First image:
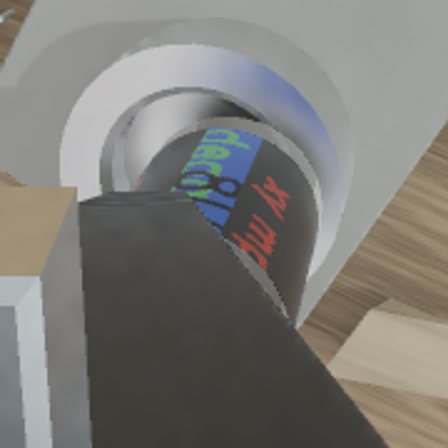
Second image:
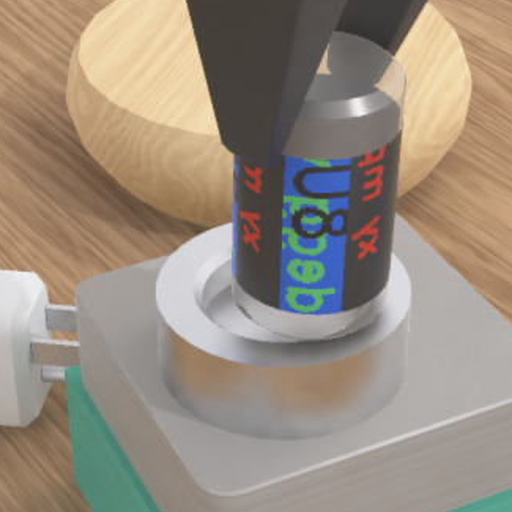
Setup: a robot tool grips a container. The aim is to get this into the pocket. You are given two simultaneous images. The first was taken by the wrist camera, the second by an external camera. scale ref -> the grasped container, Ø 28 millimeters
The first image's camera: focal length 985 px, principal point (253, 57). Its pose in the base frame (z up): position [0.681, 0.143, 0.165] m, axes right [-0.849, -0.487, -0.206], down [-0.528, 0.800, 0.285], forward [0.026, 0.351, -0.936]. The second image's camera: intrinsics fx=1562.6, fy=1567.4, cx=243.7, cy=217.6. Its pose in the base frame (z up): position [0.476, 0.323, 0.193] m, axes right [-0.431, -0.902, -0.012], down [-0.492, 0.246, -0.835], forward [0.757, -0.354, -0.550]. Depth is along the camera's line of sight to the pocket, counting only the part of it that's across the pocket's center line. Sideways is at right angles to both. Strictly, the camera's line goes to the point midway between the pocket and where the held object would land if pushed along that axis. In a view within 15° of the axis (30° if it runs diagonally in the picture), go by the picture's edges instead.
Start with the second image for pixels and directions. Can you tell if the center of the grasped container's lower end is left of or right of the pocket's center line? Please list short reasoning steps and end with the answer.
Leading end at (309, 298), pocket at (283, 286)
Gap along the axis ≈ 0.6 mm
Pushed straight in, it lands at (309, 300)
Its miss has a component of 26.0 px right
Scale that way ≈ 5.52 px/mm
Offset = 26.0 / 5.52 = 4.7 mm
=> Right
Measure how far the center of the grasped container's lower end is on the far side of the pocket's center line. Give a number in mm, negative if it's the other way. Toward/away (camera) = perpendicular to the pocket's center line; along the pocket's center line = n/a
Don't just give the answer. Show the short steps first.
The second image: leading end at (309, 298), pocket at (283, 286)
The first image: leading end at (234, 195), pocket at (197, 184)
Let g be the gap along the axis, d the offset away from the second image's camera, and s the offset to the right in the second image
s ≈ 4.7 mm
In the second image it looks -2.1 mm out along the axis: 0.81 g + 0.59 d - 0.01 s = -2.1
In the first image it looks 5.9 mm across the axis (right is positive): -0.89 d + 0.45 s = 5.9
Solving: g = 0.6 mm, d = -4.3 mm
=> -4.3
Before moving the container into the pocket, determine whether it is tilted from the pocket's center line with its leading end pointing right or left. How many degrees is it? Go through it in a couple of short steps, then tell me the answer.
Leading end at (309, 298)
30 mm back along its center line: (316, 156)
If it were straight, that would be at (311, 154)
The difference has a component of 5.4 px right
At about 5.91 px/mm, that's 5.4 / 5.91 = 0.9 mm
Its rear end leans asin(0.9 / 30) = 2° that way, so its leading end points left
=> 2 deg left
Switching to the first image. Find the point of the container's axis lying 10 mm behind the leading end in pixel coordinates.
(222, 224)
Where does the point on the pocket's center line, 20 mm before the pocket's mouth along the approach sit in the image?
(160, 243)
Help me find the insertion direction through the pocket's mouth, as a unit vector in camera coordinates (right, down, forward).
[0.21, -0.29, 0.94]
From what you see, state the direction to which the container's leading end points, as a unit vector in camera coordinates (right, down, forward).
[0.17, -0.28, 0.94]
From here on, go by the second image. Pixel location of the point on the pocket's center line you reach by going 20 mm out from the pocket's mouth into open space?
(283, 193)
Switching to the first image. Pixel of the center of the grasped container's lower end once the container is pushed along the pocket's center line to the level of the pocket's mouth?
(235, 194)
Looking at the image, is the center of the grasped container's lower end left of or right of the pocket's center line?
Right
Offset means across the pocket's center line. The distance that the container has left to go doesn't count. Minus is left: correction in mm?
-6.0 mm
